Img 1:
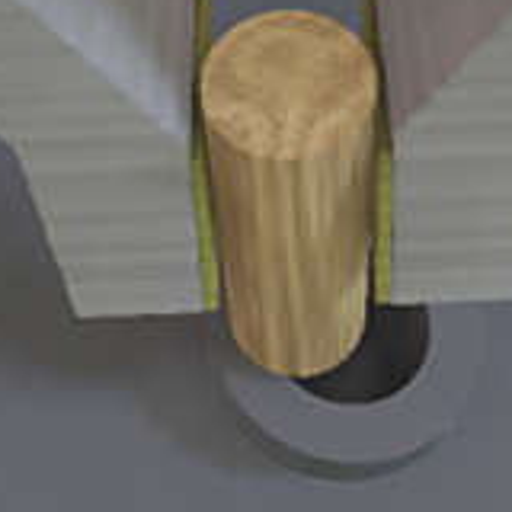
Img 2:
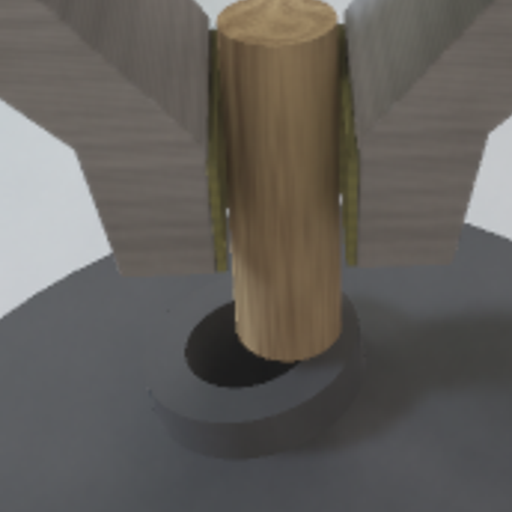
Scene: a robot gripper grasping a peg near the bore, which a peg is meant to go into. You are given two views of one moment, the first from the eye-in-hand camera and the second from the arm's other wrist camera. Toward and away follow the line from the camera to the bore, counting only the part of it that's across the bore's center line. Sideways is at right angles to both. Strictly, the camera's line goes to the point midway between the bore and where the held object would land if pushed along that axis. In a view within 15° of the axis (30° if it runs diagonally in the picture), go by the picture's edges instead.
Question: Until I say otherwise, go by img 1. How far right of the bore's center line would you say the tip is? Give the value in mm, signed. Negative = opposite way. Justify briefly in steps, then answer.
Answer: Tip at (297,311), bore at (348,322)
Gap along the axis ≈ 1.5 mm
Pushed straight in, it lands at (295,318)
Its miss has a component of 50.8 px left
Scale that way ≈ 11.09 px/mm
Offset = 50.8 / 11.09 = 4.6 mm
Answer: -4.6
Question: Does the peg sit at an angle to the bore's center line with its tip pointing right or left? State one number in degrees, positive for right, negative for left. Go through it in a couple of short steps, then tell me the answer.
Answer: Tip at (297,311)
30 mm back along its center line: (290,145)
If it were straight, that would be at (354,152)
The difference has a component of 61.5 px left
At about 13.69 px/mm, that's 61.5 / 13.69 = 4.5 mm
Its upper end leans asin(4.5 / 30) = 9° that way, so its tip points right
Answer: 9
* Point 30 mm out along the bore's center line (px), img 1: (416,167)
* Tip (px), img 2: (288,323)
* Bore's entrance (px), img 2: (249,339)
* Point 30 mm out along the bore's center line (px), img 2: (192,116)
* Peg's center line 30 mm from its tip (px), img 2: (279,94)
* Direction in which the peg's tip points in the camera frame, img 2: [0.03, 0.90, 0.43]
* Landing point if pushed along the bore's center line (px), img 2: (291,333)
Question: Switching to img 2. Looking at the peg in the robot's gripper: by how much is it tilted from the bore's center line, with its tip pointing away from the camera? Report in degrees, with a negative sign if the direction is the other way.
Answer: 2
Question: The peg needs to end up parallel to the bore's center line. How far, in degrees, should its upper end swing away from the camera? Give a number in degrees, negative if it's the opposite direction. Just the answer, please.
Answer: 2
